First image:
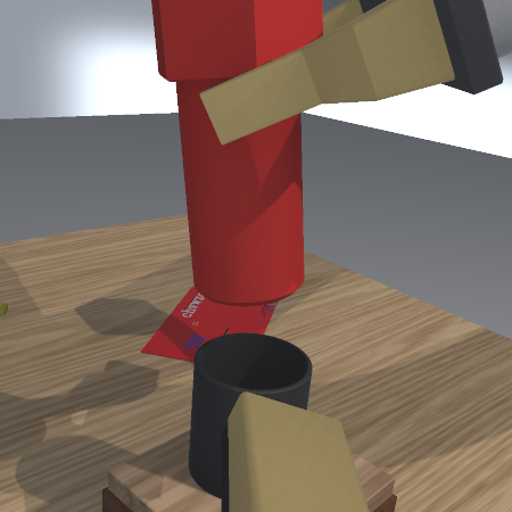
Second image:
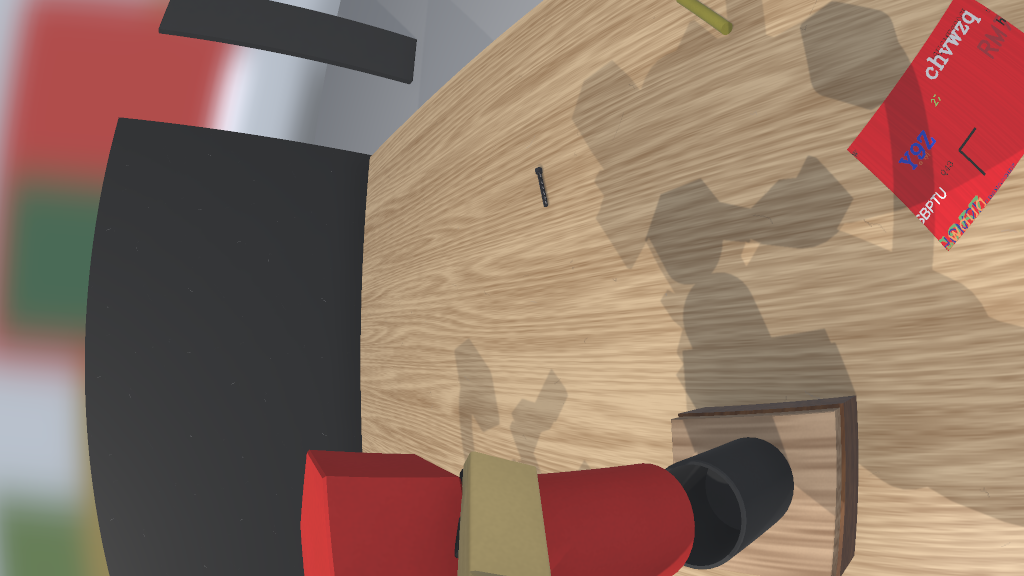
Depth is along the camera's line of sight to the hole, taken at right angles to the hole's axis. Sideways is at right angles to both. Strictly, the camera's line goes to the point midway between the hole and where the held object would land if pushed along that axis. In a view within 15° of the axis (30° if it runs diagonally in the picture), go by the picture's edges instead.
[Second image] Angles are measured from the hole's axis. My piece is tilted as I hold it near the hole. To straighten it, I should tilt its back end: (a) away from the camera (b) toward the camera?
b
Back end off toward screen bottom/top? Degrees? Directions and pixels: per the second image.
Toward screen top, 7°
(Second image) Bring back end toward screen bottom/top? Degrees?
Toward screen bottom, 7°
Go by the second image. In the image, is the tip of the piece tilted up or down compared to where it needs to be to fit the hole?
down
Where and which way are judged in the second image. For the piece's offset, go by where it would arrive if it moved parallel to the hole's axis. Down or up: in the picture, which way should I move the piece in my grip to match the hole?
down
